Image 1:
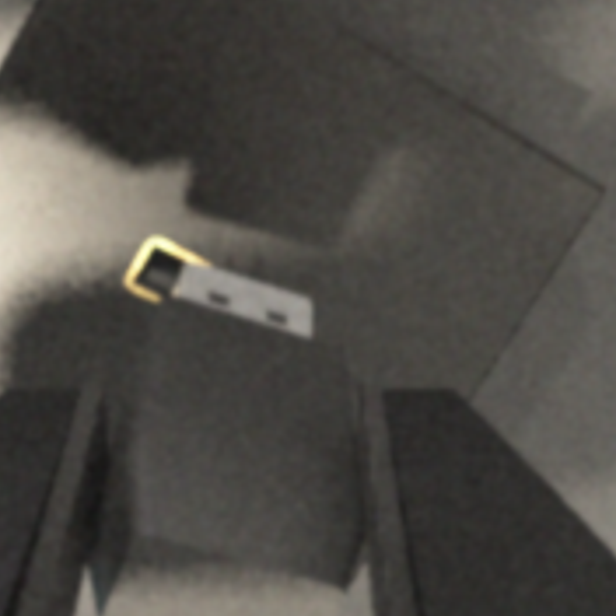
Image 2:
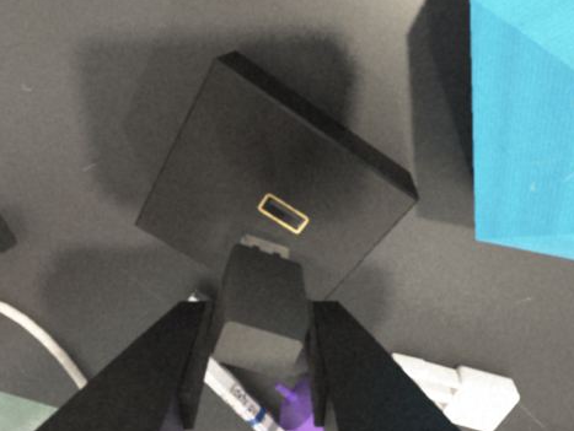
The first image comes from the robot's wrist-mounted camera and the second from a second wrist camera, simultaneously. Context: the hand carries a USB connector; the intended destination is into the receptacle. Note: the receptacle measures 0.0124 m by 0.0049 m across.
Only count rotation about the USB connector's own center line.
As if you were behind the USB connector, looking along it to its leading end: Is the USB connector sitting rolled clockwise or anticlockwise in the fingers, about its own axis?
Clockwise
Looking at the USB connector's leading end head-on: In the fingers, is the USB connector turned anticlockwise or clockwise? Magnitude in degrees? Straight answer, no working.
20° anticlockwise
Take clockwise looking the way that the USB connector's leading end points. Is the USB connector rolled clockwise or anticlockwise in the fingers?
Clockwise
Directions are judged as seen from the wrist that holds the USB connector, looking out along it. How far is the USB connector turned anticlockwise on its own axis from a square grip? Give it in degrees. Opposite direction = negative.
-20
